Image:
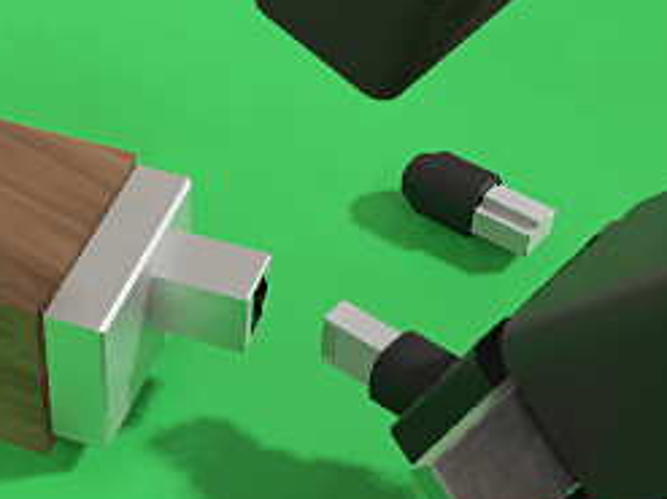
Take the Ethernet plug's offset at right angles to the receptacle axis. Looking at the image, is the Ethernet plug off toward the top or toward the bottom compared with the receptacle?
It's off toward the bottom of the image.
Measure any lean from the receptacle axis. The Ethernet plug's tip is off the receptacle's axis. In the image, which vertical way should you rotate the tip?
Down
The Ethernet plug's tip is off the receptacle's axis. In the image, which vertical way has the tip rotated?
Up
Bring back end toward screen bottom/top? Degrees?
Toward screen top, 14.4°
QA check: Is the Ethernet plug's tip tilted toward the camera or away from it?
The tip is tilted 15.9° away from the camera.
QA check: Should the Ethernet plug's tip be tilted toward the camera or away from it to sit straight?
The tip should be tilted 15.9° toward the camera.
